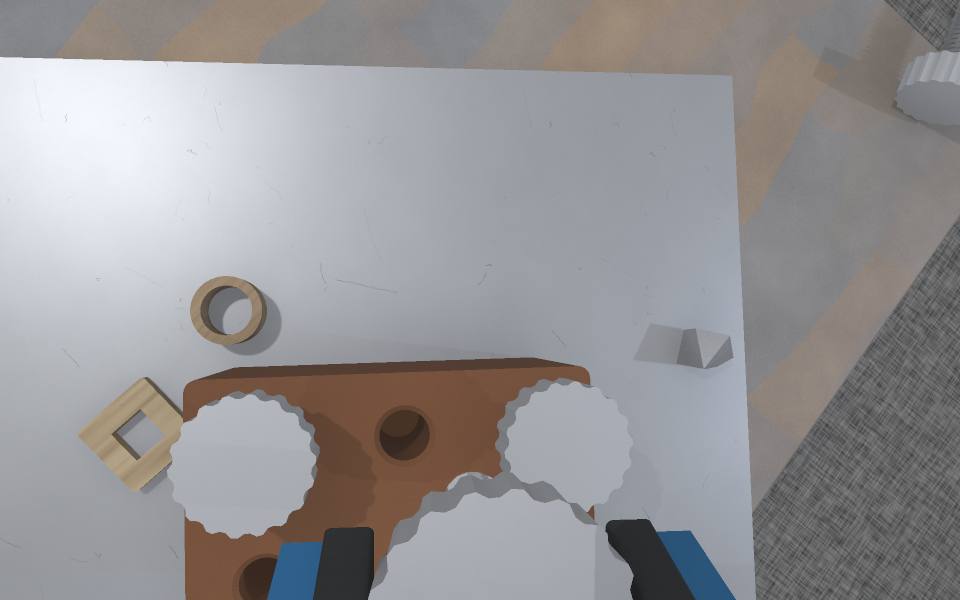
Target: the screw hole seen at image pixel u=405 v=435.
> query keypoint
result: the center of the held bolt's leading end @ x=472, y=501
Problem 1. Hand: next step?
Tilt the held bolt's rear end 6° right and 3° down in the image, pivoting on its tip. Move the held bolt 15.0 mm left and 9.6 mm up in the image. Then push it straight in.
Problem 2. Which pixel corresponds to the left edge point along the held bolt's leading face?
x=445, y=501
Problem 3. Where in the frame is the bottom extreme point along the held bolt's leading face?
x=472, y=529
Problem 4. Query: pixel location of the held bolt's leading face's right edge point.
x=500, y=500
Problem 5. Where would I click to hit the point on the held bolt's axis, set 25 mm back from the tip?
x=478, y=523
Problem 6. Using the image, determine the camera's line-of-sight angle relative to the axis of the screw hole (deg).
9
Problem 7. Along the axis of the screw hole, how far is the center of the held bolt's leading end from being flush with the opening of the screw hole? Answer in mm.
Hard to tell when looking along the axis: probably 35 to 60 mm. A look from the side would settle it.
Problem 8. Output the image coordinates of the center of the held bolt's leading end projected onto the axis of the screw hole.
x=415, y=466
